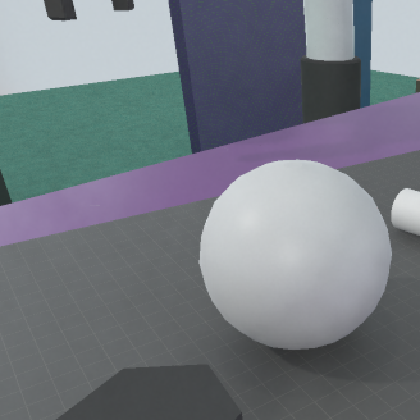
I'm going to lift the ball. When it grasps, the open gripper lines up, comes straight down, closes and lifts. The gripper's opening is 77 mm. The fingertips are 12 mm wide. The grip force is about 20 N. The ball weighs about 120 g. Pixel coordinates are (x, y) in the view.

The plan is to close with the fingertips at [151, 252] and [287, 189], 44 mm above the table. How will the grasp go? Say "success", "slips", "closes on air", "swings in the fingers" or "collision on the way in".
slips
